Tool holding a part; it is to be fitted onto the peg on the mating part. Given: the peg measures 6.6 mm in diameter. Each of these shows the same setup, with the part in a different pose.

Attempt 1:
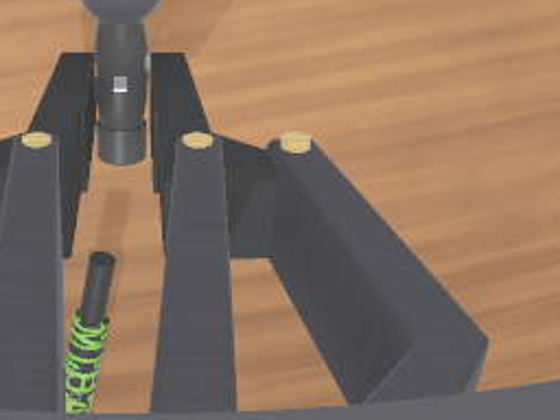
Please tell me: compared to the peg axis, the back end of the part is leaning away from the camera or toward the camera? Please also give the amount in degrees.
2° away

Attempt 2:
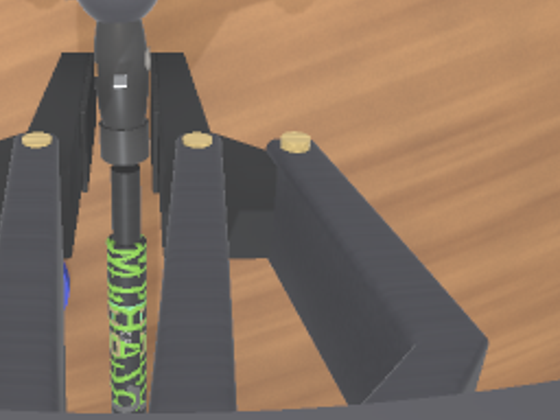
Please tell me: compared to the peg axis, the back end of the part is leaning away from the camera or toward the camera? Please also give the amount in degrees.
1° away

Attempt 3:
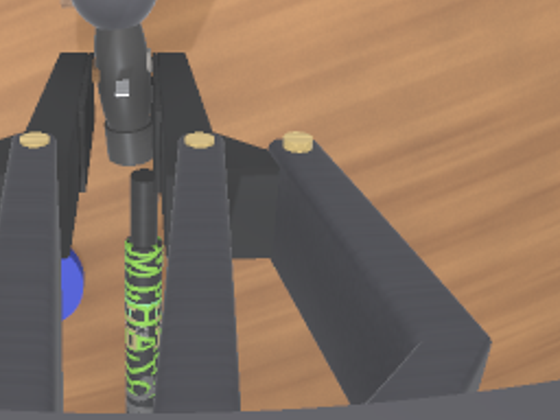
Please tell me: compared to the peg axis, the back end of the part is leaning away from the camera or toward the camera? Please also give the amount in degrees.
1° toward

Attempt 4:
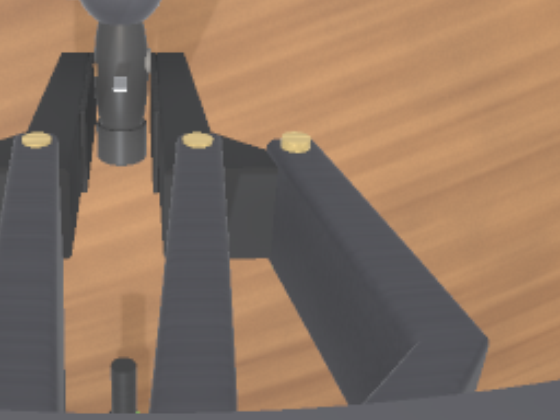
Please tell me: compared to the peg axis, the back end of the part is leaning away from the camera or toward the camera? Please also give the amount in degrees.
0°

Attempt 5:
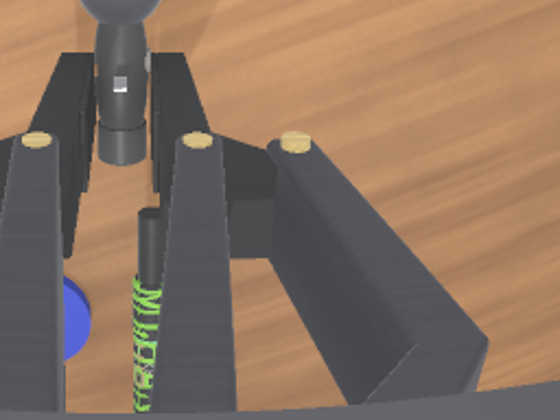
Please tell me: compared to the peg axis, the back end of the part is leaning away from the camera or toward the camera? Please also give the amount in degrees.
0°

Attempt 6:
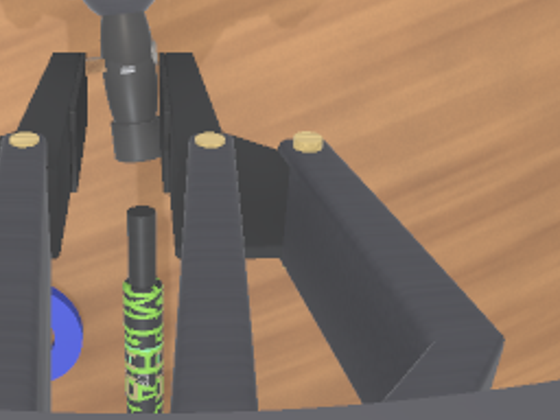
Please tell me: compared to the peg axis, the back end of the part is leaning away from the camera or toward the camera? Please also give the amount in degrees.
7° away

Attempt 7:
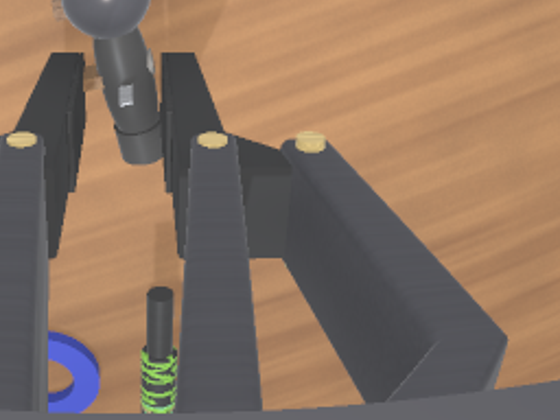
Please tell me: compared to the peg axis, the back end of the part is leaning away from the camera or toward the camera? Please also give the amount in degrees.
8° toward

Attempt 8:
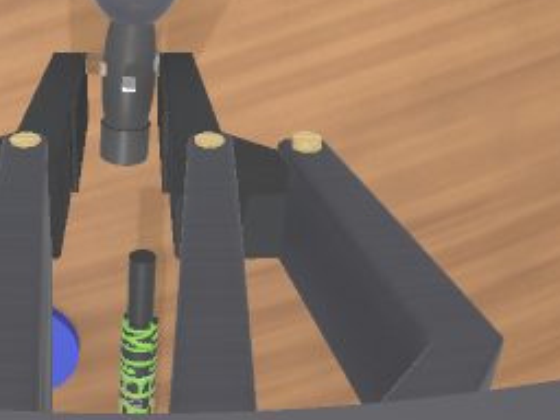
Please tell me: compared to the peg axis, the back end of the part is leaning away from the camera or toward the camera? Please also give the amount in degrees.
0°
